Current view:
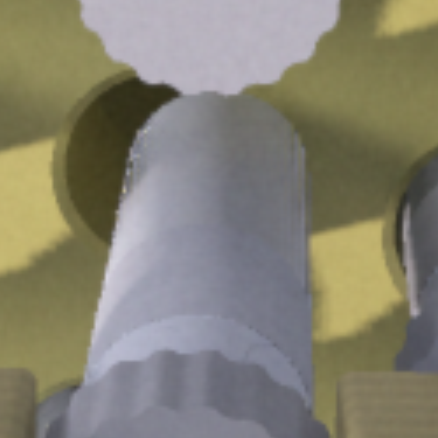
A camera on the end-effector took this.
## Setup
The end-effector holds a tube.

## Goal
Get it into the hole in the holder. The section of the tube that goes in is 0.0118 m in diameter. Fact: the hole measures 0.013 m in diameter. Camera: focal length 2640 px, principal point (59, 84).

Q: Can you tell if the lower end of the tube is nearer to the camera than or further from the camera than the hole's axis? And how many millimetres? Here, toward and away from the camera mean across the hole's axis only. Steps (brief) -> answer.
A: Tip at (218, 171), hole at (162, 172)
Gap along the axis ≈ 0.2 mm
Pushed straight in, it lands at (218, 170)
Its miss has a component of 9.8 px nearer to the camera
Scale that way ≈ 14.58 px/mm
Offset = 9.8 / 14.58 = 0.7 mm
Final answer: nearer, 0.7 mm

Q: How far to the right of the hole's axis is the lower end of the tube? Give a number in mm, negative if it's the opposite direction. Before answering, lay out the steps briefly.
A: Tip at (218, 171), hole at (162, 172)
Gap along the axis ≈ 0.2 mm
Pushed straight in, it lands at (218, 170)
Its miss has a component of 55.5 px to the right
Scale that way ≈ 15.35 px/mm
Offset = 55.5 / 15.35 = 3.6 mm
Final answer: 3.6
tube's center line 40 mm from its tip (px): (195, 418)
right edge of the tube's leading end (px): (299, 182)
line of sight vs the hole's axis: 18°
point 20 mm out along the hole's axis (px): (144, 278)
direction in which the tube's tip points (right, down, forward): [0.09, -0.28, 0.96]
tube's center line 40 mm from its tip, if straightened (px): (193, 414)
